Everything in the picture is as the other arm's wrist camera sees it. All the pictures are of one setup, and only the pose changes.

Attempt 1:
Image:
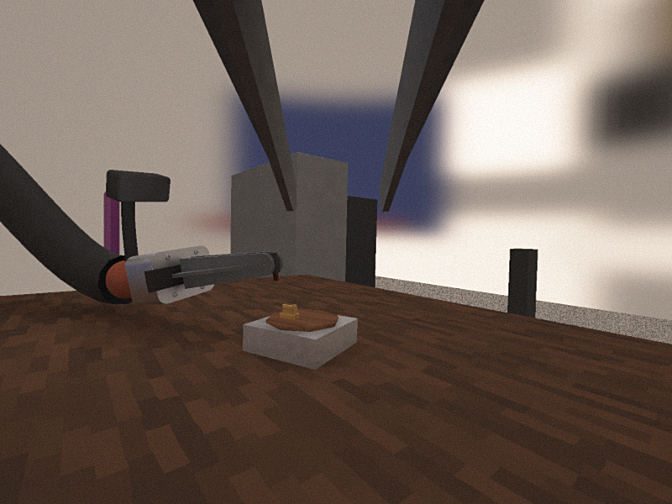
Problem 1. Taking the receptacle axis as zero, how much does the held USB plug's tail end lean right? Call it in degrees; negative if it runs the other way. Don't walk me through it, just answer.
-11
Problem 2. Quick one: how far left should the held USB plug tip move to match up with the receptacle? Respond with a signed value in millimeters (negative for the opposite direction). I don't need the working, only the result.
-12
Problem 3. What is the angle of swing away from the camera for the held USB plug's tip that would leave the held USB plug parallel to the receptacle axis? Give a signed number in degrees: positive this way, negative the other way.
0
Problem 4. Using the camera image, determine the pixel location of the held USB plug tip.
[276, 280]
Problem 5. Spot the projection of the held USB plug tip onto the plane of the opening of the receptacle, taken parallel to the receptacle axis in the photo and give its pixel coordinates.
[276, 305]
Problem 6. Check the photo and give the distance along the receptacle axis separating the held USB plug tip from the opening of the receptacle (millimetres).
22 mm

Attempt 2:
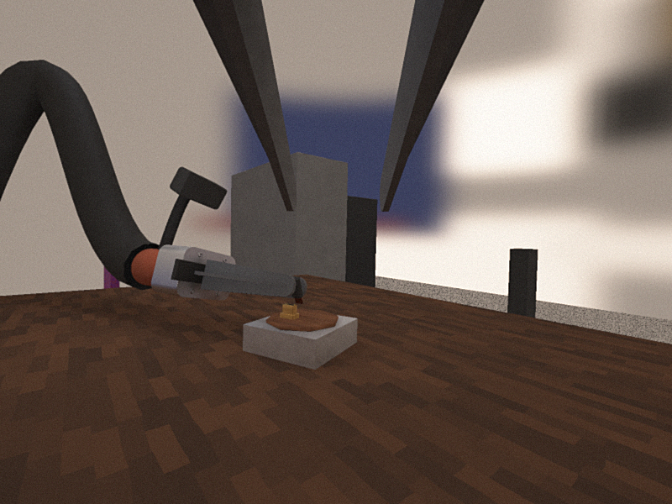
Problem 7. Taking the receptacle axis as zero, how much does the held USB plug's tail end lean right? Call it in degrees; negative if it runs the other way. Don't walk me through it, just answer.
-12
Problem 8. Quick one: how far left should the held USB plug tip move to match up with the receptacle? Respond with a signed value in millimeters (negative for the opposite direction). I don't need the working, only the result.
+9
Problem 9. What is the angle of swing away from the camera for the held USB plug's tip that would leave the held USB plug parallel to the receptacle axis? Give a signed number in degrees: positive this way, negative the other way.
-15
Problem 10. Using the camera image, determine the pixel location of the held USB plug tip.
[299, 303]
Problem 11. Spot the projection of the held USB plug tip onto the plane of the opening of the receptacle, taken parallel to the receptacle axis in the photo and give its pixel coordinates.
[299, 303]
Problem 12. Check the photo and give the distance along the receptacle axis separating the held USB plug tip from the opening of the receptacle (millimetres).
0 mm

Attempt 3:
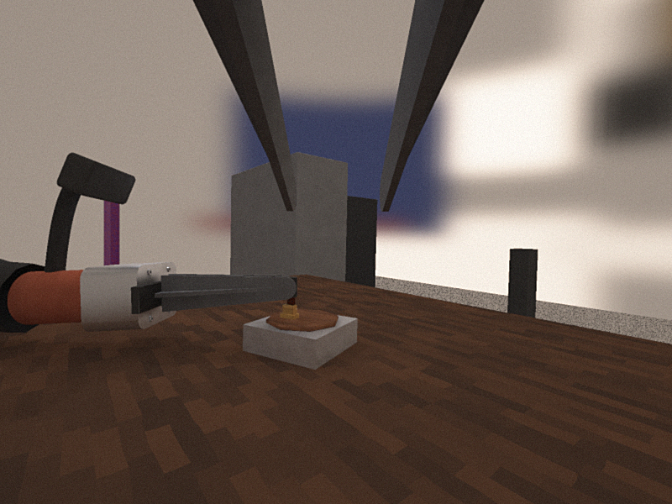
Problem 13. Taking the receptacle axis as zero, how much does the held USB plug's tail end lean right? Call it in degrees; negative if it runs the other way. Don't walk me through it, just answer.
-1
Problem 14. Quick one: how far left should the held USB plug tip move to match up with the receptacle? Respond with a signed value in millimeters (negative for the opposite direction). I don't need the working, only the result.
+1
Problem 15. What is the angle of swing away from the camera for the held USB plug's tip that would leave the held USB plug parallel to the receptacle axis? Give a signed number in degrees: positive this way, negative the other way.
0
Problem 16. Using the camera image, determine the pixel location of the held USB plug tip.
[291, 304]
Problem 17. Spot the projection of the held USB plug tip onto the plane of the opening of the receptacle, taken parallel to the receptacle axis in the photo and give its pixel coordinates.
[291, 304]
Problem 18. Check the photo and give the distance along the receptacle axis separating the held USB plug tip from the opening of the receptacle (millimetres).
0 mm

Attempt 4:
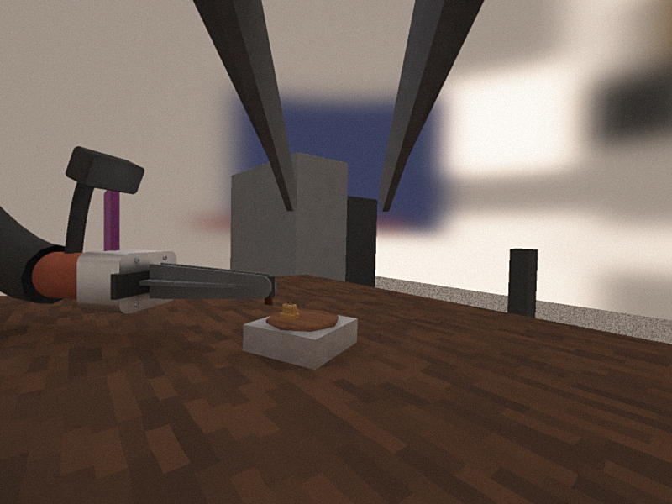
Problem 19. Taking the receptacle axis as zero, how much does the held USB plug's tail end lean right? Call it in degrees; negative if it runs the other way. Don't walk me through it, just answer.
0
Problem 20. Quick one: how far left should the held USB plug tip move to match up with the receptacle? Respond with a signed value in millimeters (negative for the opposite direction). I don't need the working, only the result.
-18
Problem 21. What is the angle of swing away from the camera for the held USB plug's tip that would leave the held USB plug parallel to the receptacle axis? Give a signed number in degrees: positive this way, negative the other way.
0
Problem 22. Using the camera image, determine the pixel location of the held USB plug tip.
[268, 304]
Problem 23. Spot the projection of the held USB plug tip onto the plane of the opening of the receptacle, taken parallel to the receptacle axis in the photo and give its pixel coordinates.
[268, 307]
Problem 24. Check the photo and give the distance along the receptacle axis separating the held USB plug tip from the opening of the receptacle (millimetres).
3 mm

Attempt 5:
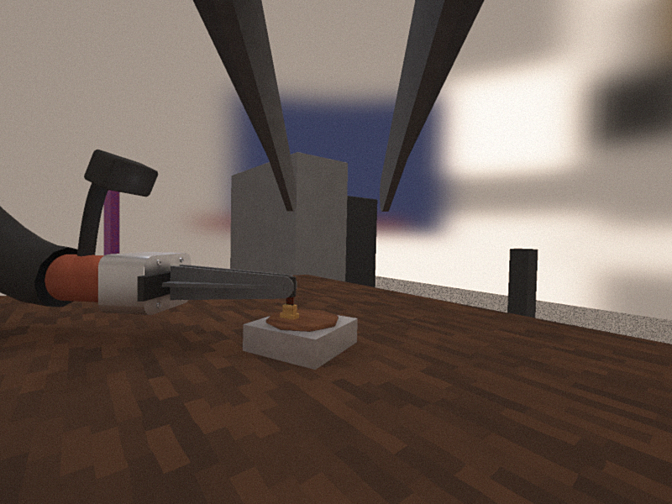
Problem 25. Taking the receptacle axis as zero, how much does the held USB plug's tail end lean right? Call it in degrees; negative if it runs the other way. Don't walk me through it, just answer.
0
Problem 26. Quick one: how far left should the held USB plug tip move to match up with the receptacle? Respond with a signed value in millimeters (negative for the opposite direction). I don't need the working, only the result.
0
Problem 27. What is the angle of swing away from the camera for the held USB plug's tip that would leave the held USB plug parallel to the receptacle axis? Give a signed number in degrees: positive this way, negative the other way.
0
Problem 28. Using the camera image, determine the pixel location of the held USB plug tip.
[289, 304]
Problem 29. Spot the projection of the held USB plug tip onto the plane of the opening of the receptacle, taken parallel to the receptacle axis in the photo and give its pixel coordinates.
[289, 304]
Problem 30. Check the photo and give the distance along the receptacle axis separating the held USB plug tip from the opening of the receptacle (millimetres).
0 mm

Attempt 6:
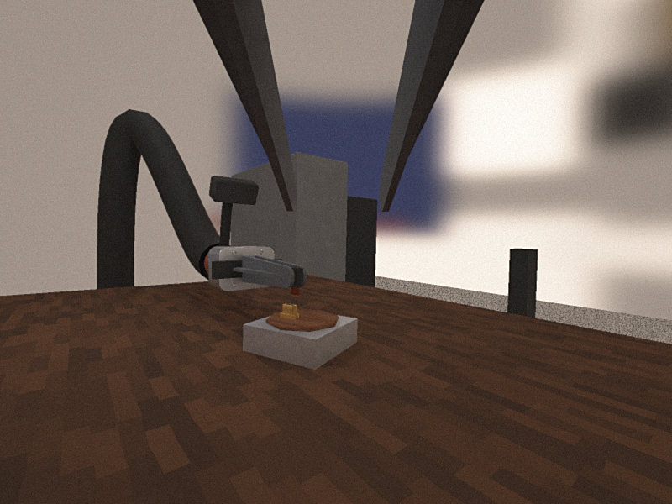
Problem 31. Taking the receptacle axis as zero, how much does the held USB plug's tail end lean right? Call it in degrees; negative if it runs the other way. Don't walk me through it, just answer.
+4
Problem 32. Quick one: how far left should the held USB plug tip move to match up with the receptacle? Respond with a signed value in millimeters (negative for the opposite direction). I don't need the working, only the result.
+5
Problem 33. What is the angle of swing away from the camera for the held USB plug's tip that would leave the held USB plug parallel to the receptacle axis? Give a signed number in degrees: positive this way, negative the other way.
+6
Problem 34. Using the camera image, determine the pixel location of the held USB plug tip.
[294, 294]
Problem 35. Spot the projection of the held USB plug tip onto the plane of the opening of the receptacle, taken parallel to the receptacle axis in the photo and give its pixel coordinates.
[294, 303]
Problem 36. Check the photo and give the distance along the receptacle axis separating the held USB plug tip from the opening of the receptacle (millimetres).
8 mm

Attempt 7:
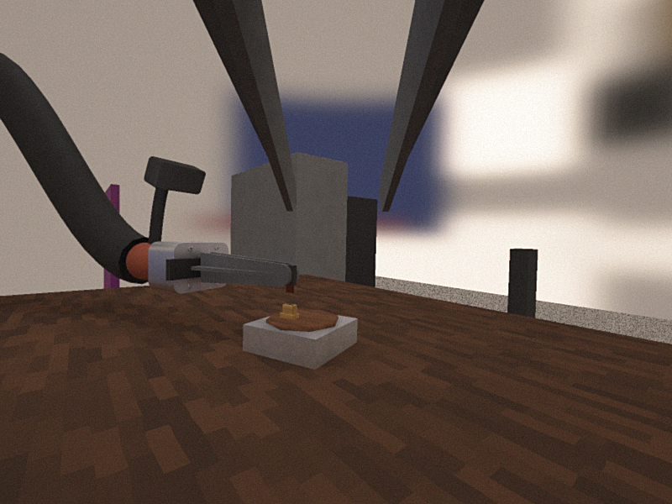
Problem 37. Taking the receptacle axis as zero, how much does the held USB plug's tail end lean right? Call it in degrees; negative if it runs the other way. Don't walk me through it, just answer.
0
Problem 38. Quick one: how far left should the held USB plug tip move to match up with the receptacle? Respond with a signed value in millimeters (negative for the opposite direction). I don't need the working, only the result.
0
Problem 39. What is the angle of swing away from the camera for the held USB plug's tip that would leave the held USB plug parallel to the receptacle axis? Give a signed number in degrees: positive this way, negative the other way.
0
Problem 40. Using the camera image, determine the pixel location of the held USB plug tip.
[290, 292]
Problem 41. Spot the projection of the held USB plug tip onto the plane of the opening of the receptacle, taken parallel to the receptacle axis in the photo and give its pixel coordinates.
[289, 304]
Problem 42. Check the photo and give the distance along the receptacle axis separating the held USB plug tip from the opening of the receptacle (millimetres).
11 mm

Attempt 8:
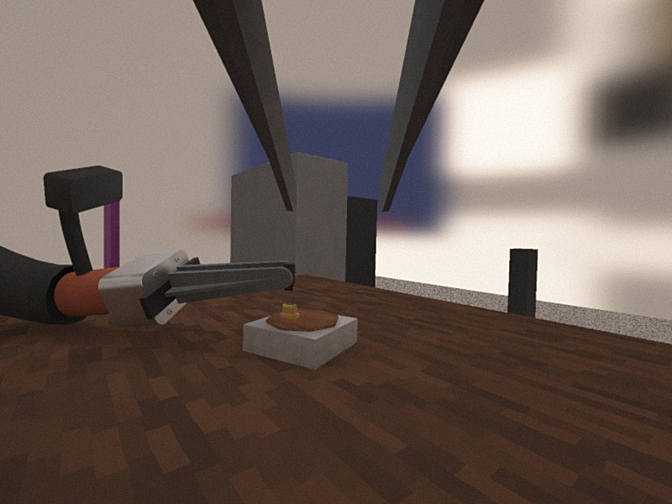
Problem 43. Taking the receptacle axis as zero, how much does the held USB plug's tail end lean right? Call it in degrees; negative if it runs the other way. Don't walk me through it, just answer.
0
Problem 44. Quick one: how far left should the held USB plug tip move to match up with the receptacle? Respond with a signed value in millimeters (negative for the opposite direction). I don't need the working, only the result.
-1
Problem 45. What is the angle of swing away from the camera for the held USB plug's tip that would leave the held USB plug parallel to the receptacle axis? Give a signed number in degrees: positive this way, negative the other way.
-6
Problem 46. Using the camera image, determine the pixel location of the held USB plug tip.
[288, 290]
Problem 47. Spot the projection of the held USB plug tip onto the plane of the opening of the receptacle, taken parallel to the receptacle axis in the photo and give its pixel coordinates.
[288, 304]
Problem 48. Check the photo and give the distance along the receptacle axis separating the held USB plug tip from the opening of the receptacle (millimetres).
13 mm
